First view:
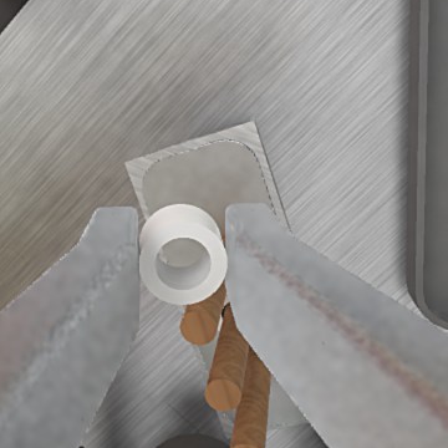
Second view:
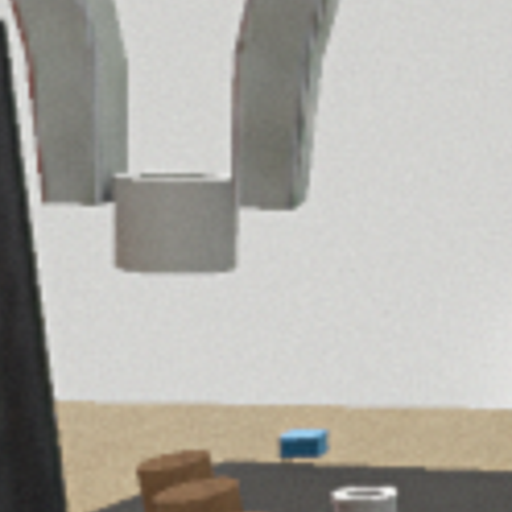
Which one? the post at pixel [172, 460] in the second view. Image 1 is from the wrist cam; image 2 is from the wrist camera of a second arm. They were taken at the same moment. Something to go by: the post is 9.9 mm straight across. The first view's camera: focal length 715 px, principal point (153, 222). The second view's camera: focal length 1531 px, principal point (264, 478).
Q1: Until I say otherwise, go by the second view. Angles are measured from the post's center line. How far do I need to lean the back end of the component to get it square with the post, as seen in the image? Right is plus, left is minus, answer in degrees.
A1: -11°
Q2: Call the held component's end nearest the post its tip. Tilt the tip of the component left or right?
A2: Right
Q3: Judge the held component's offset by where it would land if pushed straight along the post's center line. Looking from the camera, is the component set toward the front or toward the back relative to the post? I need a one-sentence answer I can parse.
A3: It is set toward the back.
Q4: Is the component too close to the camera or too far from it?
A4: Too far
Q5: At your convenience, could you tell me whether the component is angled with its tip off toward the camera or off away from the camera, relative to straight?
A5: Away
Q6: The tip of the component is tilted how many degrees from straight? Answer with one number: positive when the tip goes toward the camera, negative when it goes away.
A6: -3°
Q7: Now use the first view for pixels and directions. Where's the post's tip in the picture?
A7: (198, 328)
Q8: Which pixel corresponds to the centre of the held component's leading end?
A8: (180, 242)
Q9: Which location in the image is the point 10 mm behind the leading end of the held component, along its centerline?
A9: (182, 258)
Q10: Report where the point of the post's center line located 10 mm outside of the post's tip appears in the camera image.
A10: (192, 345)
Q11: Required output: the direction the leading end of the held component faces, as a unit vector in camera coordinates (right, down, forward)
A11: [-0.01, -0.30, 0.95]
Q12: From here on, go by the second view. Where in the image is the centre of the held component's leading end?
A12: (175, 267)
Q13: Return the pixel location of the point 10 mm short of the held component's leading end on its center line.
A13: (175, 198)
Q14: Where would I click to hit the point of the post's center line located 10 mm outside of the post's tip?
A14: (156, 385)
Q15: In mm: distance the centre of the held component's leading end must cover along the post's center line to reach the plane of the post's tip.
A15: 22.1 mm
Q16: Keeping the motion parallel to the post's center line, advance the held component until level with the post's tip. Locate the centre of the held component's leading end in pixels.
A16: (205, 412)
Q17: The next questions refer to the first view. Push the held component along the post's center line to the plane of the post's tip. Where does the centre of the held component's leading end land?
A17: (194, 214)
